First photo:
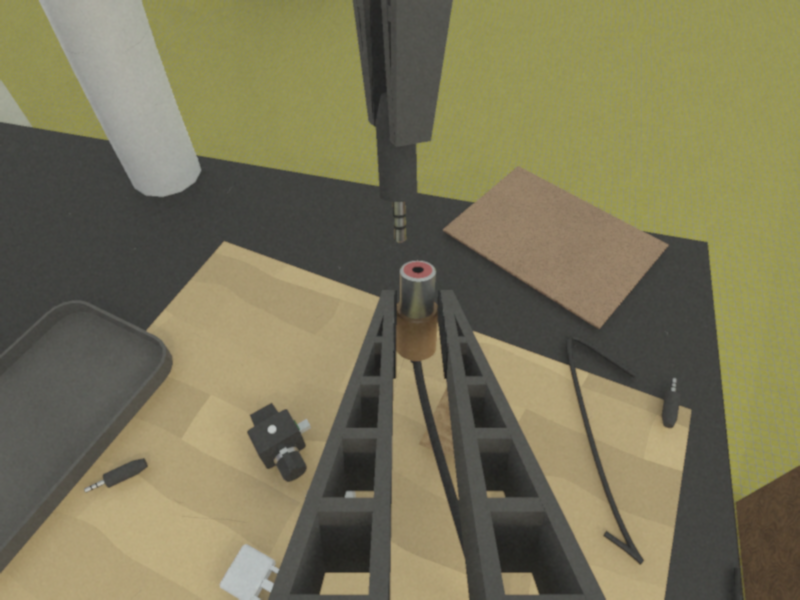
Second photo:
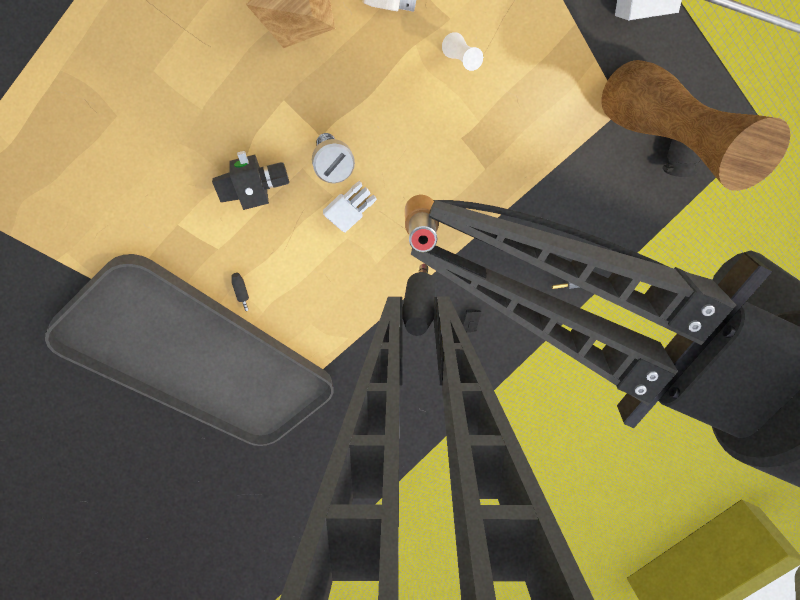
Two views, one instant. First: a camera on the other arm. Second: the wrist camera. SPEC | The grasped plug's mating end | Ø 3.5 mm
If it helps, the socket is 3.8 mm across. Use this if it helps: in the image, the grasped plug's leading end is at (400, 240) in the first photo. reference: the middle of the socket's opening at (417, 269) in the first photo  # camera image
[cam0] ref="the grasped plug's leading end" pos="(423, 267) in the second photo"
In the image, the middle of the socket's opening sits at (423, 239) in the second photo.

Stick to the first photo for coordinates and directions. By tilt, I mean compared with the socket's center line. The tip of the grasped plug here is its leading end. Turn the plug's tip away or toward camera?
away

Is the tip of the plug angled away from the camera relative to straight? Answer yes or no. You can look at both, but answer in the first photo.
no

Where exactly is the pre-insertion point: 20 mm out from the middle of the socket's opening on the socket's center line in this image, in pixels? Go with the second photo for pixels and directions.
(425, 262)

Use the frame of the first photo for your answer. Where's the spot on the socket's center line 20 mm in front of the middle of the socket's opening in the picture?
(419, 211)

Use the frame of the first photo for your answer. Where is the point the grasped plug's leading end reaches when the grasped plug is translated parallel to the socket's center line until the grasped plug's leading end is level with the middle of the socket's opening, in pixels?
(400, 274)

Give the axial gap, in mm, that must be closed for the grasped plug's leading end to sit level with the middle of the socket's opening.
11.8 mm

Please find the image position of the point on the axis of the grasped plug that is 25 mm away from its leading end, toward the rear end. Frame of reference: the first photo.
(397, 155)

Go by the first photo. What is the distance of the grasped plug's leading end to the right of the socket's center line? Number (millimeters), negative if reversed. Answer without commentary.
-5.3

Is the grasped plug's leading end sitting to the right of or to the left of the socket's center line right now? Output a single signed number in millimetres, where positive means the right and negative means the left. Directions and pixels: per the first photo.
-5.3

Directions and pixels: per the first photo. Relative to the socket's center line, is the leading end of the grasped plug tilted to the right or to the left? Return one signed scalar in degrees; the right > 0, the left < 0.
2

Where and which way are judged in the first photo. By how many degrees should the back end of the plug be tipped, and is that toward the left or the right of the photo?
2°, toward the right.

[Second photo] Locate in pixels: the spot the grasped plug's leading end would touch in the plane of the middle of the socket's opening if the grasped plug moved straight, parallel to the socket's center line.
(422, 253)

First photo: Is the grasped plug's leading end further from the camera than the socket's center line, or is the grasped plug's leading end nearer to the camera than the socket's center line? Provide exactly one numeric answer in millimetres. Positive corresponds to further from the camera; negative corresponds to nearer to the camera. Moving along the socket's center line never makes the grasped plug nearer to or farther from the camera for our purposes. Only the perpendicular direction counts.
-2.4

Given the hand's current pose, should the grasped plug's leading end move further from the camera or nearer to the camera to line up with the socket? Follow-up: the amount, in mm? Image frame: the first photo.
Further, 2.4 mm

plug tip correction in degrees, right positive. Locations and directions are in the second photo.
-5
